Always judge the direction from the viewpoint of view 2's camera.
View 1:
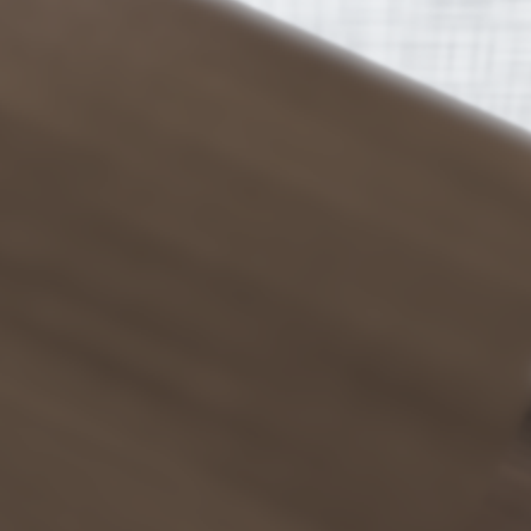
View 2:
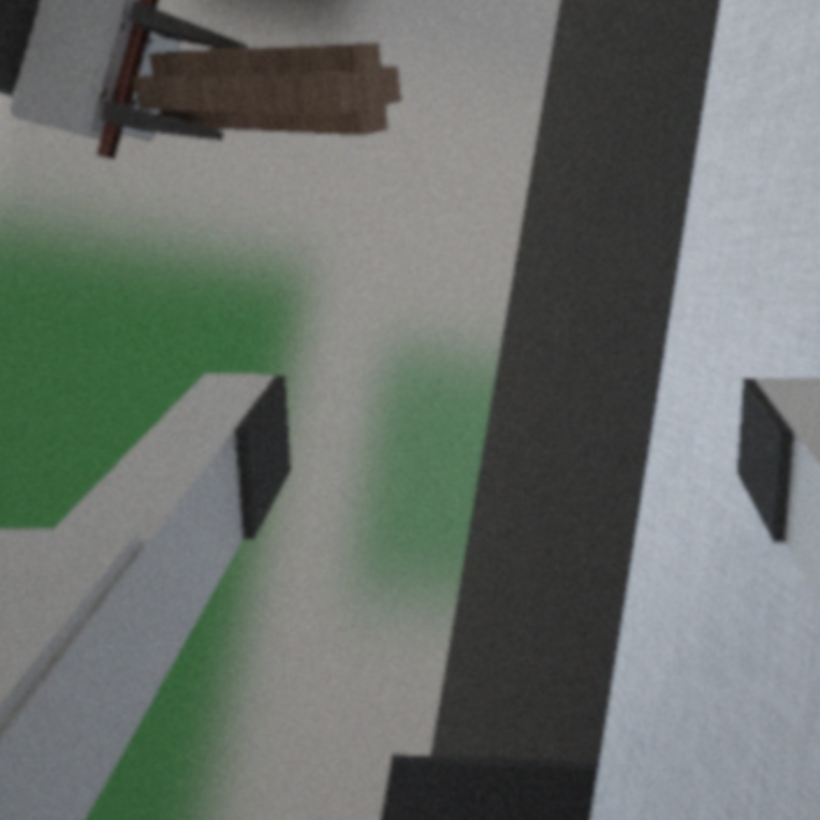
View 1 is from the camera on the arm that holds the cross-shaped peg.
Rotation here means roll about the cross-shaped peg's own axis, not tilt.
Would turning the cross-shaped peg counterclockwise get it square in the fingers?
No
